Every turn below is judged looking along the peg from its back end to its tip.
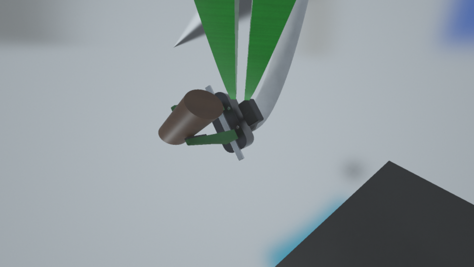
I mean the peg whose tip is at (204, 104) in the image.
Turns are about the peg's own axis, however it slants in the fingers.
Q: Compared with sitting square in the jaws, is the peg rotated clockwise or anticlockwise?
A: Anticlockwise
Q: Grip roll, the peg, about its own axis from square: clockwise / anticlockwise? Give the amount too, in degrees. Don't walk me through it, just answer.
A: 26° anticlockwise
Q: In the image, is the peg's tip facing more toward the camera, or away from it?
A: Toward
